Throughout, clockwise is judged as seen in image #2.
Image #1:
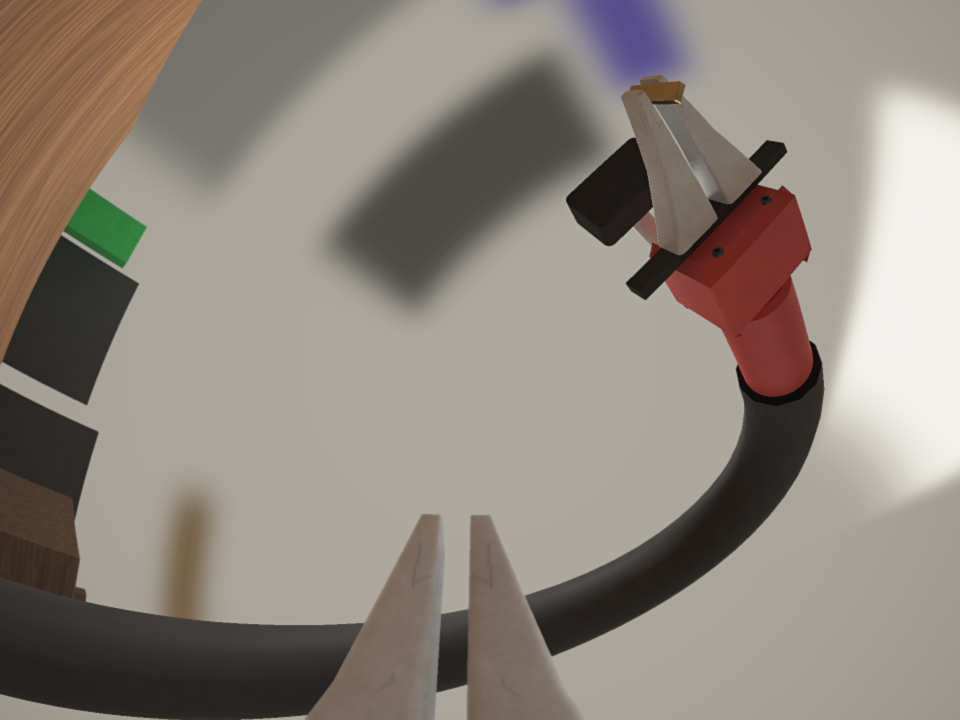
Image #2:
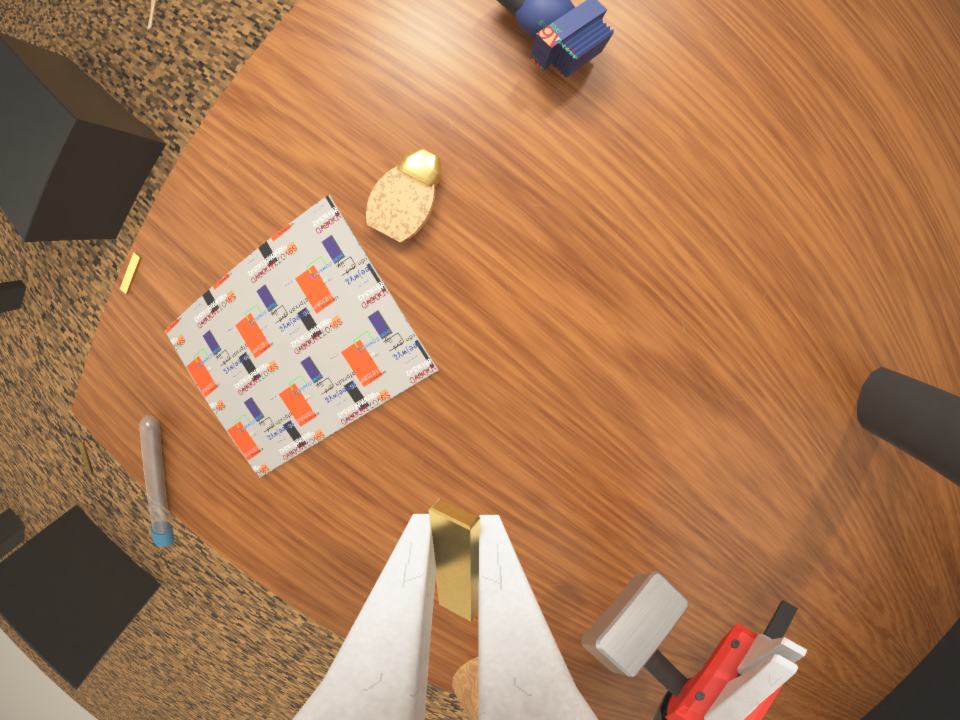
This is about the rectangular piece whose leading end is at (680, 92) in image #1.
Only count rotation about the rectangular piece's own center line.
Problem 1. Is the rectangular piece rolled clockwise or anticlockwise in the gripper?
Clockwise

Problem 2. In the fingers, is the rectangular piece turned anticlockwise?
No
